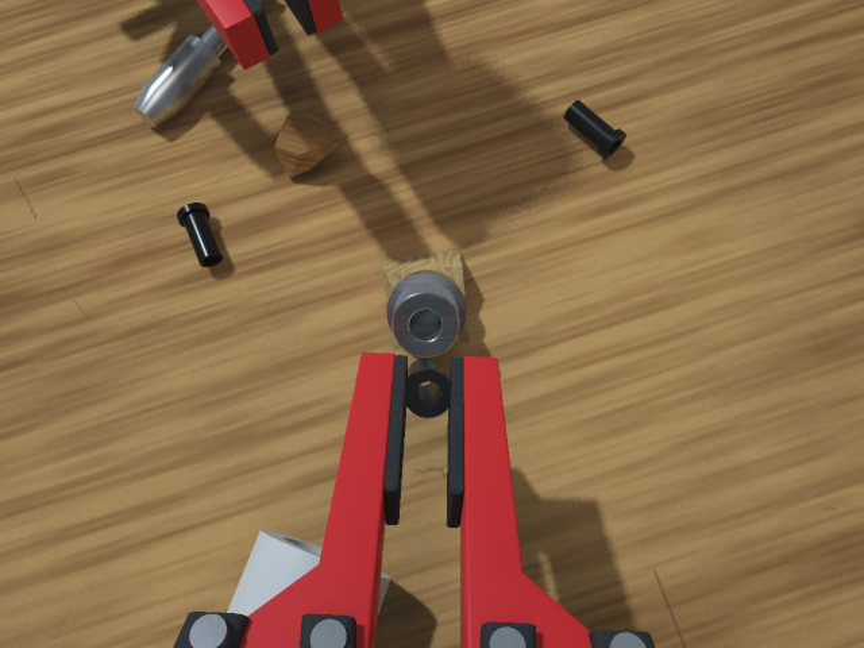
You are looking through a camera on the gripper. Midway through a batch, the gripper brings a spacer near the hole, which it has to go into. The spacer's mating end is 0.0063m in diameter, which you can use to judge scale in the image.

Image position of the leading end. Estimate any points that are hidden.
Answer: (423, 374)
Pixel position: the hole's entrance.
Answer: (425, 325)
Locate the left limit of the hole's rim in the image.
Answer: (409, 324)
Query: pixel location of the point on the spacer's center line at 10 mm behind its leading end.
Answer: (426, 385)
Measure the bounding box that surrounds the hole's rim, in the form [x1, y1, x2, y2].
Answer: [409, 309, 442, 341]
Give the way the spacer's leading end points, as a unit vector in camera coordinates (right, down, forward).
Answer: [-0.06, -0.12, 0.99]
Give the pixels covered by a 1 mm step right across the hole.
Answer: 4.4
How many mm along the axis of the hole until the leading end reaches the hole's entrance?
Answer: Unclear when looking along the axis: about 9 to 25 mm. A side view would settle it.
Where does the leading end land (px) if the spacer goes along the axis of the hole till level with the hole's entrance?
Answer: (425, 342)
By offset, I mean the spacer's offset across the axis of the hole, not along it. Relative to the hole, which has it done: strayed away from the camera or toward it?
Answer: away
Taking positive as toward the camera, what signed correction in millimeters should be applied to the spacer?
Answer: +4.1 mm
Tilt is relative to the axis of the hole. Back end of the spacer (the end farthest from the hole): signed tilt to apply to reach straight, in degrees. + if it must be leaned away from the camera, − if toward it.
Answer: 7.3°
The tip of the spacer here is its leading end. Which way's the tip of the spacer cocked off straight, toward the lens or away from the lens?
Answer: Away
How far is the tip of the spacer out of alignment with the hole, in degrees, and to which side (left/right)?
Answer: 3.9 degrees, left
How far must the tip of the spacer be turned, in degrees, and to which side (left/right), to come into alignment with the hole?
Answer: 3.9 degrees, right
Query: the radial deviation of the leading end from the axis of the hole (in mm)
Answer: 4.1
